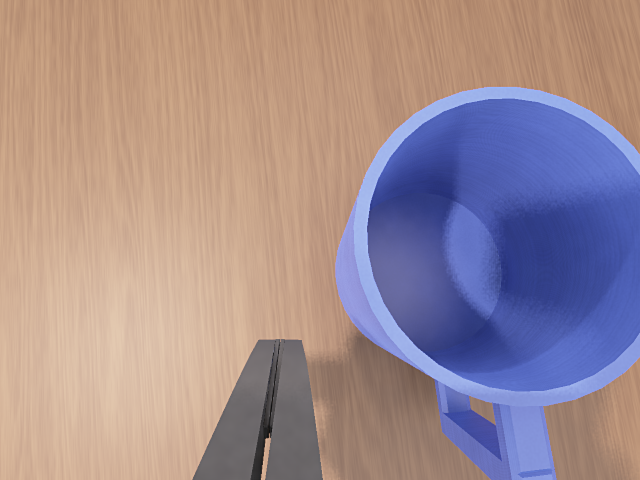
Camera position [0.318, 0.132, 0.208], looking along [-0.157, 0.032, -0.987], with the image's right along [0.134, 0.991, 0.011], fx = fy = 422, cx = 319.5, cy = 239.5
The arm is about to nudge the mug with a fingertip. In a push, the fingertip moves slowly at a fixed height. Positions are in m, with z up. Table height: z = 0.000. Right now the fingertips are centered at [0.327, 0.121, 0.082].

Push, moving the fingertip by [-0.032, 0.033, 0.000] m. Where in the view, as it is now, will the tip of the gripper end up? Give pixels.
[375, 223]

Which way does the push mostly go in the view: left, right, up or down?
up

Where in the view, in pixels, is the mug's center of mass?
[449, 276]

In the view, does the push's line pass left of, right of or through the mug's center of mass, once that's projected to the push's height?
Left of it

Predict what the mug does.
It slides, and turns clockwise by about 20° (seen from above).

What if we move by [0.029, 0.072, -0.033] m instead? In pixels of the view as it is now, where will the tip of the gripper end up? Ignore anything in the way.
[493, 389]

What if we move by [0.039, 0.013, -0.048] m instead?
[336, 429]

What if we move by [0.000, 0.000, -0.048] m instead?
[290, 334]

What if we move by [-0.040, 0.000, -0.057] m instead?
[280, 241]

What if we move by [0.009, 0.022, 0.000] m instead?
[359, 363]

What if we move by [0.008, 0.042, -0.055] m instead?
[393, 338]

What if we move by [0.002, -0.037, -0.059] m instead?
[206, 349]
